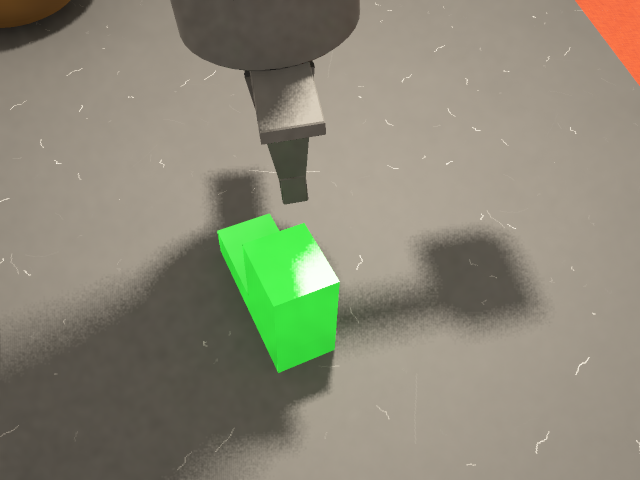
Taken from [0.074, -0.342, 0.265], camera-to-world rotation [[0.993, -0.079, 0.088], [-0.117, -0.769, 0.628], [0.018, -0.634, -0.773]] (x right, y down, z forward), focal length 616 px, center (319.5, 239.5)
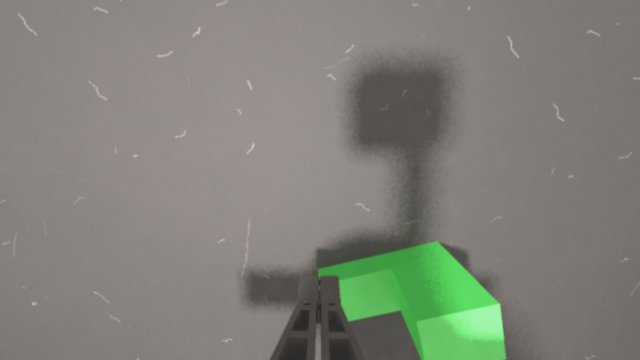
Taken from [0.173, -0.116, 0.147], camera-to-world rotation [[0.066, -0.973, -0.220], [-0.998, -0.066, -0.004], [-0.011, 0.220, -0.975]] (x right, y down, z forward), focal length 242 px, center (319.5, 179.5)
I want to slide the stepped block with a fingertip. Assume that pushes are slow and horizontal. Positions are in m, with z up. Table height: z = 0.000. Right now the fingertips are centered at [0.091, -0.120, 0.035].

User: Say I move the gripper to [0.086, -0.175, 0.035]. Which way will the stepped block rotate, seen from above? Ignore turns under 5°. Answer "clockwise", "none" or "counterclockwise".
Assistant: clockwise

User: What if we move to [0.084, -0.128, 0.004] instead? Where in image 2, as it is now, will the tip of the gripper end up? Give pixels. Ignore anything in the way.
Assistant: [332, 264]

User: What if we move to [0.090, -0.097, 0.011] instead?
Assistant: [284, 259]

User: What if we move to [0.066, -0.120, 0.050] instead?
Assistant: [315, 350]

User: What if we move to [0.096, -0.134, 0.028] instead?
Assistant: [347, 269]

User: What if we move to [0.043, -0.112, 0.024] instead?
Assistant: [302, 342]
